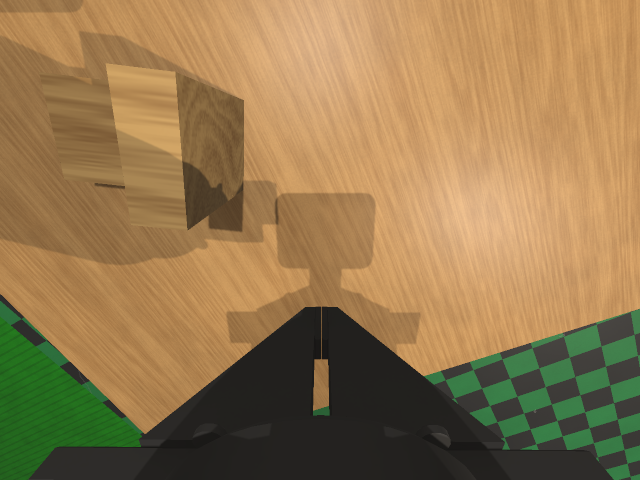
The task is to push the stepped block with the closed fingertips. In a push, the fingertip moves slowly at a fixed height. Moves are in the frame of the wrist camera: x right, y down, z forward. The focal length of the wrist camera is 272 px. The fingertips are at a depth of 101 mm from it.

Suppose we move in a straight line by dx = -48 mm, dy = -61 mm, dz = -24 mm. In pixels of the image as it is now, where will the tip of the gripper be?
(153, 122)

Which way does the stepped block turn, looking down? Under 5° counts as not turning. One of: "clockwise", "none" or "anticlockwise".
anticlockwise

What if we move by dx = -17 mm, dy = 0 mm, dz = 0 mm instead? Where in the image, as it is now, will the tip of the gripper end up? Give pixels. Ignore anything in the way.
(276, 315)

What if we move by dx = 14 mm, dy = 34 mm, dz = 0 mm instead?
(359, 408)

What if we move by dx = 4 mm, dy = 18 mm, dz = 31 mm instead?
(330, 334)

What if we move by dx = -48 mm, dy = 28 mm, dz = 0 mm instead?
(193, 390)

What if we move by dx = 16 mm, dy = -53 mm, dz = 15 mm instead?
(358, 181)

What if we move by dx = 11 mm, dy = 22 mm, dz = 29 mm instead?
(344, 345)

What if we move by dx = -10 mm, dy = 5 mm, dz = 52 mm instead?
(302, 299)
